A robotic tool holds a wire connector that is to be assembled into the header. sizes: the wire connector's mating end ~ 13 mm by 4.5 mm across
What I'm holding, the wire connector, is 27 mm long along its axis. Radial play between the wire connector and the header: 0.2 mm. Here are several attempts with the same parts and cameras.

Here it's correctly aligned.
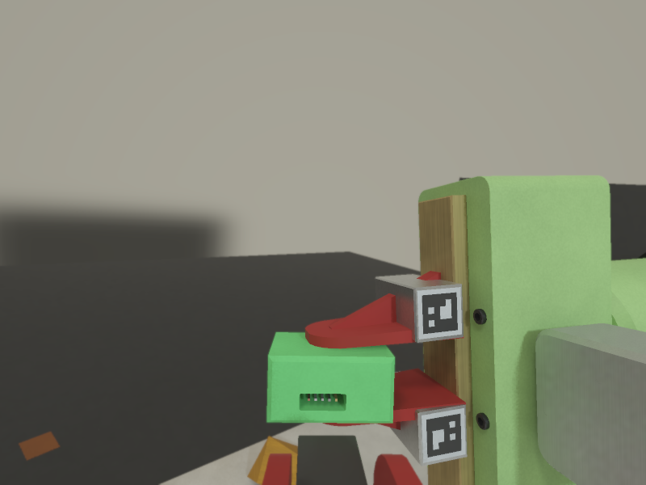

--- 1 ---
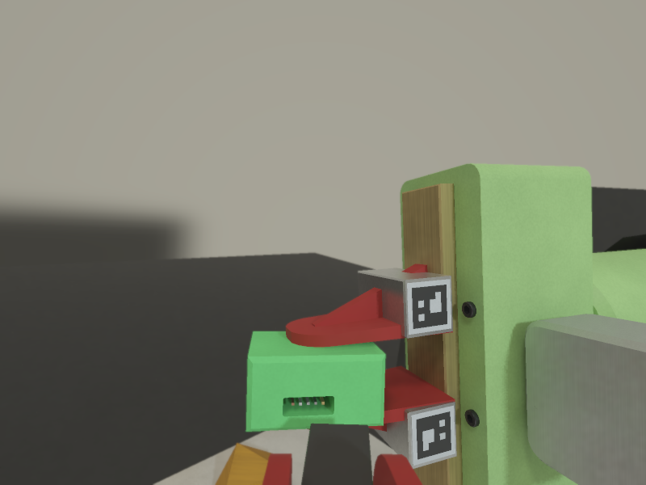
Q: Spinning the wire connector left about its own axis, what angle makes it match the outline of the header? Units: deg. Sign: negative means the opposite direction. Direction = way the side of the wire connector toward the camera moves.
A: -3

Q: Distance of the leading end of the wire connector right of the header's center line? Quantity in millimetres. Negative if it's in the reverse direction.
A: 5.3

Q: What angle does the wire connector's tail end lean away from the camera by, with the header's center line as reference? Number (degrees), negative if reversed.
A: 6

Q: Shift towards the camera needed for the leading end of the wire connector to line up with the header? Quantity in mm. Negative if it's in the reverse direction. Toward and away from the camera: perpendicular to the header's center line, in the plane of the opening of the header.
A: 1.8
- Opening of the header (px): (308, 406)
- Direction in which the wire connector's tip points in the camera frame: [0.08, -0.18, 0.98]

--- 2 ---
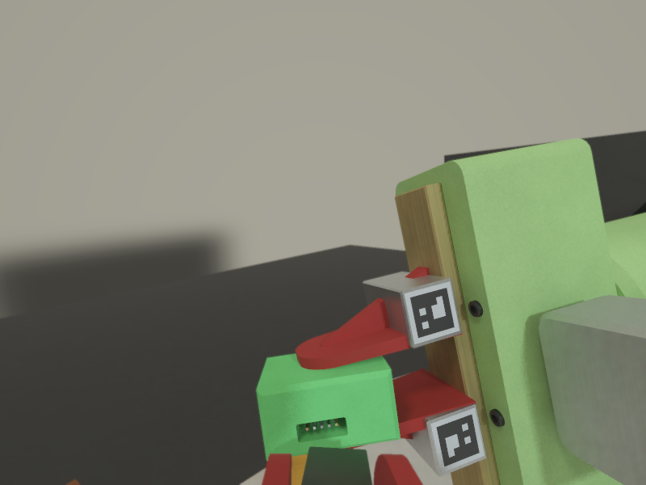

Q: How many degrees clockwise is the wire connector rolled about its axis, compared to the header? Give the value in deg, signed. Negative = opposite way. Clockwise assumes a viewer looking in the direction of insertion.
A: 9

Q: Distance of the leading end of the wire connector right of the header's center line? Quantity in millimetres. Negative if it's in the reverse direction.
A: 3.0

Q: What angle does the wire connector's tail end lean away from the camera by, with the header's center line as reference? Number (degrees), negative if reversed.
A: -10

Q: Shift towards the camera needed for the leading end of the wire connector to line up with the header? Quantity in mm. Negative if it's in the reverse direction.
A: -1.0
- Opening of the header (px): (322, 429)
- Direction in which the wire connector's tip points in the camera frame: [0.06, 0.15, 0.99]

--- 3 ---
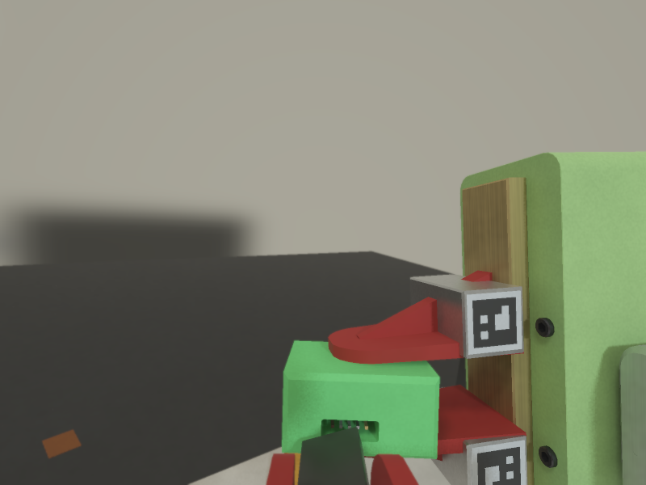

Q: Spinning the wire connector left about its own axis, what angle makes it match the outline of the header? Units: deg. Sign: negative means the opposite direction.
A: -17

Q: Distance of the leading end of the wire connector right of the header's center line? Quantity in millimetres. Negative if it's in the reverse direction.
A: -4.3

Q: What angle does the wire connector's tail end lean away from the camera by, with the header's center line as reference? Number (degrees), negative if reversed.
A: 2

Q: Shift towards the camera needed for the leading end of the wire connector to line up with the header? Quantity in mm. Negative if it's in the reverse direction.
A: 1.2
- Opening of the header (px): (349, 430)
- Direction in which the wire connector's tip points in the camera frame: [0.01, -0.05, 1.00]

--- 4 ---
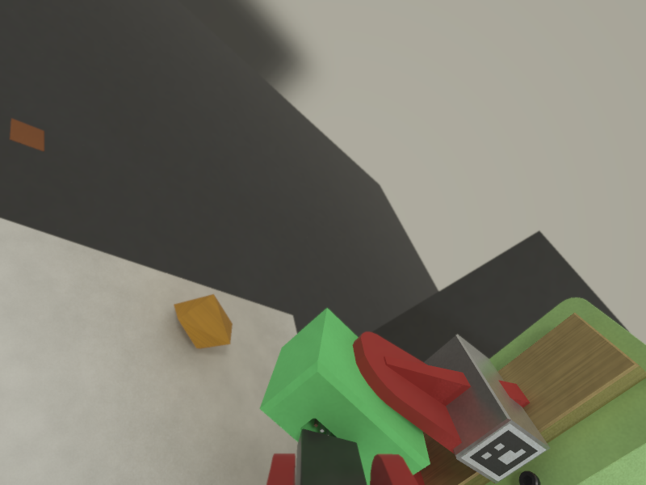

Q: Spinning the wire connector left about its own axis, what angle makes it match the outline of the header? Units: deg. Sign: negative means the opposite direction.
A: -29

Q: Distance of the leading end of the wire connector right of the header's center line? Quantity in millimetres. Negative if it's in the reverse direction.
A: -0.1

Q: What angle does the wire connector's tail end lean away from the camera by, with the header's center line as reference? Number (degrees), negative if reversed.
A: -16

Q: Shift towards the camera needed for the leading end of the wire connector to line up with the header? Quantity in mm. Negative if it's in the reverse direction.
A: -0.2
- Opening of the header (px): (327, 441)
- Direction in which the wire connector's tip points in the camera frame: [-0.04, -0.02, 1.00]

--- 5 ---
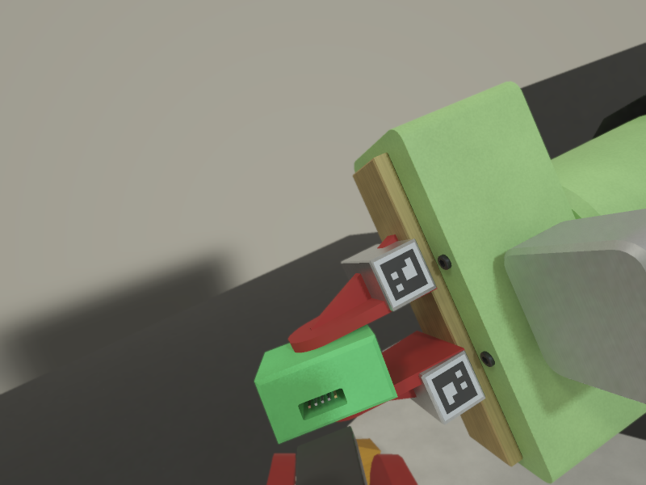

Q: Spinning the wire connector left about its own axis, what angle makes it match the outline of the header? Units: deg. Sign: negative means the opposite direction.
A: 0

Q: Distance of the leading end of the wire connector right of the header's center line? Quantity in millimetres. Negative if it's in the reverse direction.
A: 0.1

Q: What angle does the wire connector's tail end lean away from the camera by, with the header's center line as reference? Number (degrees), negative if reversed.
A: 0

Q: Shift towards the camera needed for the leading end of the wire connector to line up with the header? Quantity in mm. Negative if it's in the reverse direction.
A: 0.0
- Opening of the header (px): (322, 404)
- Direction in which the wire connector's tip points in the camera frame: [-0.04, -0.02, 1.00]

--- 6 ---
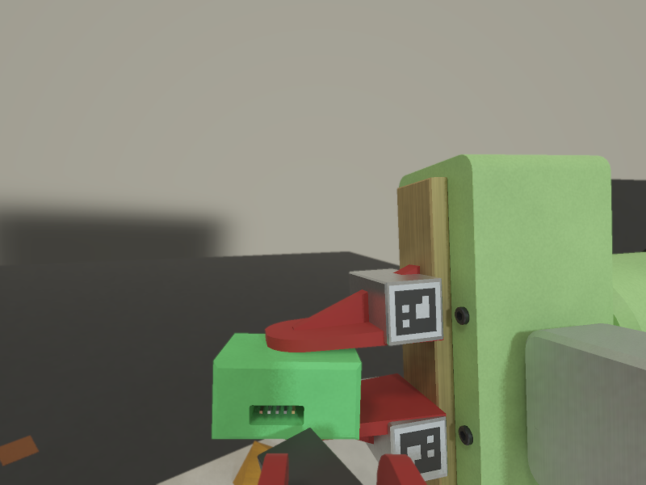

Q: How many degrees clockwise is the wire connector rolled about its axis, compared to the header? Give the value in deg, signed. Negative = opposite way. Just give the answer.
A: -15

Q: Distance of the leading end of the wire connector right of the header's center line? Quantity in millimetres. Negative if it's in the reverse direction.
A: 3.3

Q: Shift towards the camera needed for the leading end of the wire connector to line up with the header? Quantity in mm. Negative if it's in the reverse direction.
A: 2.8
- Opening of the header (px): (276, 415)
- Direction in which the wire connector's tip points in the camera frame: [-0.46, -0.02, 0.89]

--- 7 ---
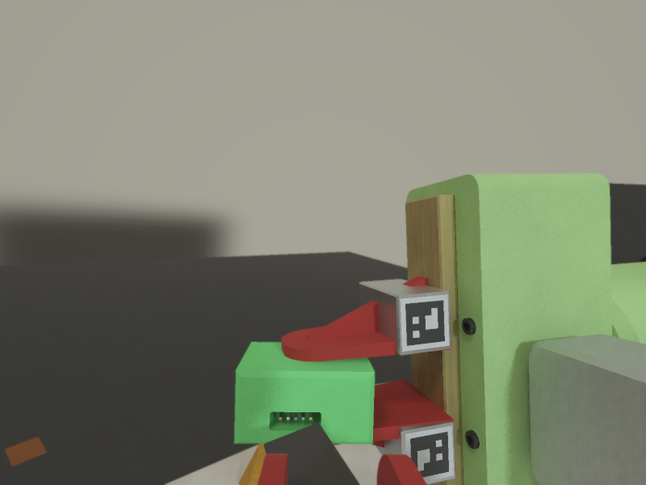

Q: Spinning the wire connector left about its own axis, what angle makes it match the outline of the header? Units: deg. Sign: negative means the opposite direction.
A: -11

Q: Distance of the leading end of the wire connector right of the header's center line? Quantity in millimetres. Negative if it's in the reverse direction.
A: -0.2

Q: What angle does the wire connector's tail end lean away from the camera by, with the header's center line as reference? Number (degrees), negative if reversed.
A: 4

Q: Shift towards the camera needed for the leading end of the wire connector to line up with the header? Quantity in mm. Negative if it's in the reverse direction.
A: -2.6
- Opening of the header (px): (295, 421)
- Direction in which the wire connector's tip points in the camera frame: [-0.37, -0.11, 0.92]
